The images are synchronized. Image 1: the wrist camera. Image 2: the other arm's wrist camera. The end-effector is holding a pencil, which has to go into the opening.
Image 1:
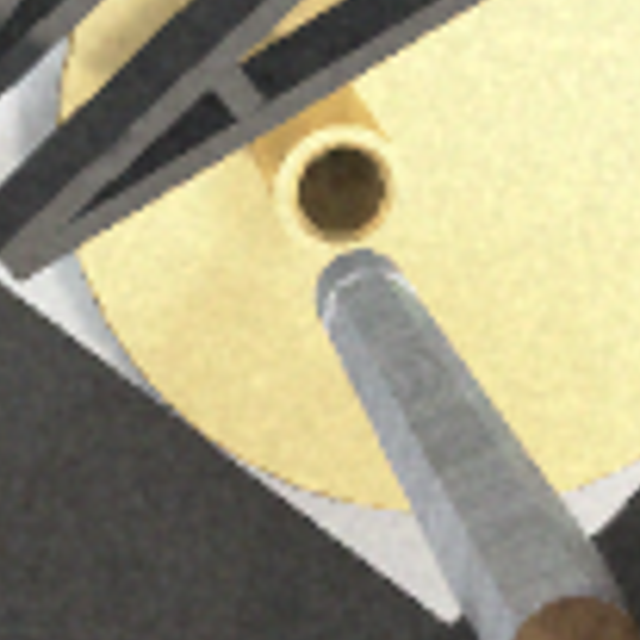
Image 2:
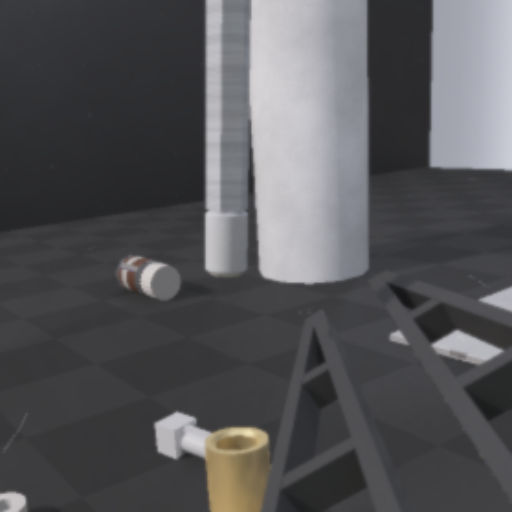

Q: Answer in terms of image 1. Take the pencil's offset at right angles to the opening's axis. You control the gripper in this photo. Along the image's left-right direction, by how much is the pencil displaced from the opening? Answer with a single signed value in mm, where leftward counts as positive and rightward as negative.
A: +2.4 mm
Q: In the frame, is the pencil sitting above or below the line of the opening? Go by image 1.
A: Below
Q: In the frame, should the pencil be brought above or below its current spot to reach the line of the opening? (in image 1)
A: Above
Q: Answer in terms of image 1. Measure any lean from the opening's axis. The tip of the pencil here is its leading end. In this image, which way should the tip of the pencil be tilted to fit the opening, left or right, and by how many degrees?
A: Left, 2 degrees
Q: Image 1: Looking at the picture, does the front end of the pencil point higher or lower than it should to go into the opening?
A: lower
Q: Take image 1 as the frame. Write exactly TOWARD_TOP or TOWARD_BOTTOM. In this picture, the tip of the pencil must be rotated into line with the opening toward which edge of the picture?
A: TOWARD_TOP
